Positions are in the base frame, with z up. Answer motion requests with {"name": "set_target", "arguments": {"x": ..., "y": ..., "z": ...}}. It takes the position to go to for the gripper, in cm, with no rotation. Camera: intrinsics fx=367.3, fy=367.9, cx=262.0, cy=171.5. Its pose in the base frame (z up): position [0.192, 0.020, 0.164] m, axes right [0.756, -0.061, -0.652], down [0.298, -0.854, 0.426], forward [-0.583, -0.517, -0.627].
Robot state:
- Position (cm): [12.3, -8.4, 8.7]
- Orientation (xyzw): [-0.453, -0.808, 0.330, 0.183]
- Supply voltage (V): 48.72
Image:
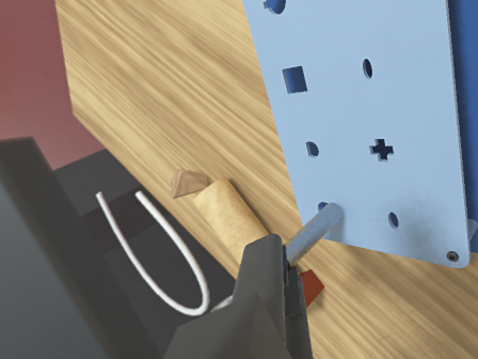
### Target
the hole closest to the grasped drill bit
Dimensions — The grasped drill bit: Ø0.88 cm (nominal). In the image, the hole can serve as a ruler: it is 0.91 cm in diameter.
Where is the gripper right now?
[12.3, -8.4, 8.7]
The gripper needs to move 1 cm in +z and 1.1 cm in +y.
{"name": "set_target", "arguments": {"x": 12.3, "y": -7.3, "z": 9.7}}
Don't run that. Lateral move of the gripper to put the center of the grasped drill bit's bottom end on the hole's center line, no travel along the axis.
{"name": "set_target", "arguments": {"x": 11.8, "y": -8.7, "z": 8.7}}
